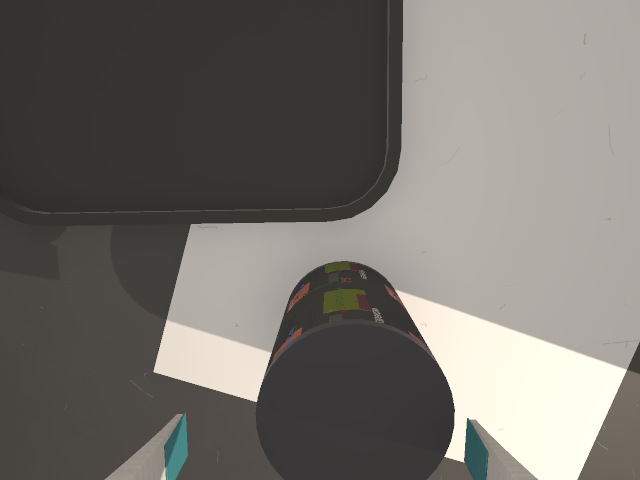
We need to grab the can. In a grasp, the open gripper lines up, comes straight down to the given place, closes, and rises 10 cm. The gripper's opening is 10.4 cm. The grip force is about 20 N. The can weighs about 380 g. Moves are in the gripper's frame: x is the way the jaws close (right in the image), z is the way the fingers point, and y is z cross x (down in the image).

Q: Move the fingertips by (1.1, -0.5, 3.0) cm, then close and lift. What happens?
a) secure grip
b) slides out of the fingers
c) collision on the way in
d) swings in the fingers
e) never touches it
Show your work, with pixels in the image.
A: Open fingertips: (232, 381) and (467, 385)
Their height above the table: 8.1 cm
Way in: clear.
The fingers overlap it by 2.9 cm from their tips.
Width at the pads: 7.3 cm
Once gripped, the pads press on it head-on.
Weight: about 380 g
Center of mass: (347, 355), 0.2 cm horizontally from the middle of where it's gripped
The pads can hold that.
Answer: a
